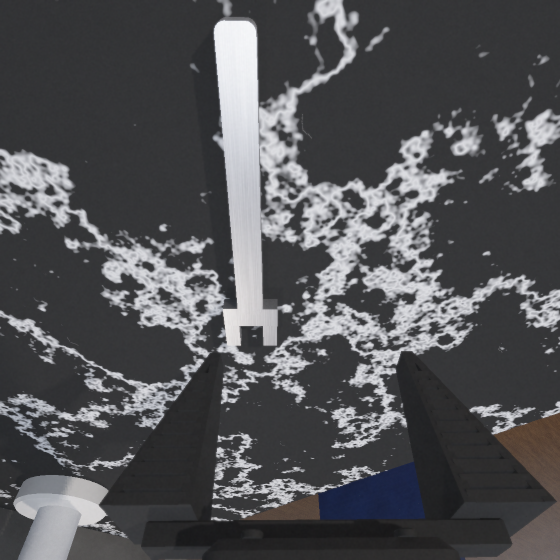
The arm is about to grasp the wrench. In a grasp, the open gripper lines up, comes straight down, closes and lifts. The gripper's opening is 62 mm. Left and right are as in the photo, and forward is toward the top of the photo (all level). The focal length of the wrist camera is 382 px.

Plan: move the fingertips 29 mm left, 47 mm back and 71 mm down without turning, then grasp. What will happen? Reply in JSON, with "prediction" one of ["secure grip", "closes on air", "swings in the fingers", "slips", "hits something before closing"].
{"prediction": "secure grip"}
